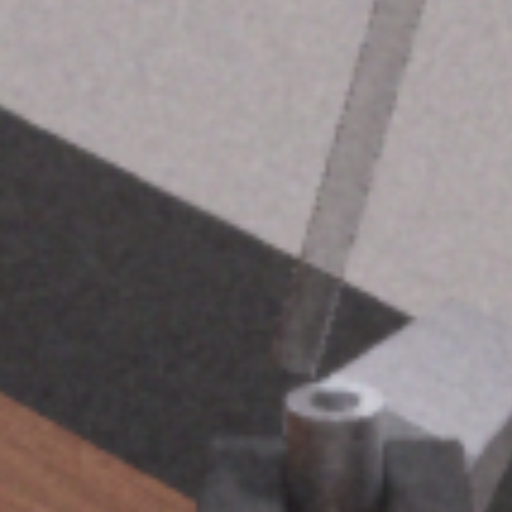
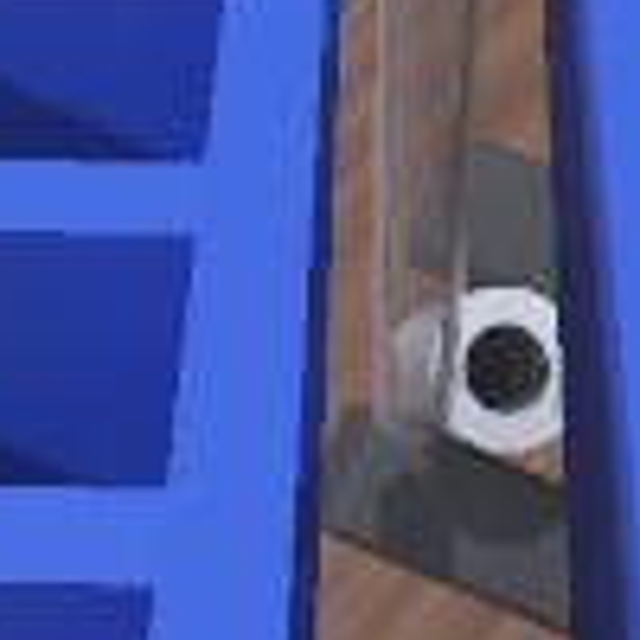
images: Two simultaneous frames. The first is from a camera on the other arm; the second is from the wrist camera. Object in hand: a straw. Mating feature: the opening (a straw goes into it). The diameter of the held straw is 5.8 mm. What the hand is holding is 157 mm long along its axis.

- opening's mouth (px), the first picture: [334, 399]
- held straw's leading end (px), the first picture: [292, 367]
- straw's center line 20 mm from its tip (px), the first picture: [339, 206]
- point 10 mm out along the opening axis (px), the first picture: [334, 319]
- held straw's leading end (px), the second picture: [414, 407]
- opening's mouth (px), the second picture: [506, 368]
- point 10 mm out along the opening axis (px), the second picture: [524, 368]
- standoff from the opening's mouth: 1.9 mm
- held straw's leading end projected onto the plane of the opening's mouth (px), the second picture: [412, 407]
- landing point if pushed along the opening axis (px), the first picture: [292, 382]

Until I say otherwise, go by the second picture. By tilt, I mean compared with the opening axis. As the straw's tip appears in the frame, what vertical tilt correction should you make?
Tip tilted up

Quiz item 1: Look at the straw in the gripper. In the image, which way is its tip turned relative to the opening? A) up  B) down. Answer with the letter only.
B

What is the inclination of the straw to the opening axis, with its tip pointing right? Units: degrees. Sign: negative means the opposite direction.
+4

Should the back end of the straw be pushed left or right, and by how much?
Right, 4°

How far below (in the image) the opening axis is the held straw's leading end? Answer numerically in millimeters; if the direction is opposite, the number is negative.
+2.7

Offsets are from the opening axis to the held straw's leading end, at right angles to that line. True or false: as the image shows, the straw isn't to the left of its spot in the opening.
False

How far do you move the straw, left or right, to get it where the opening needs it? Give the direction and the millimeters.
6.9 mm right
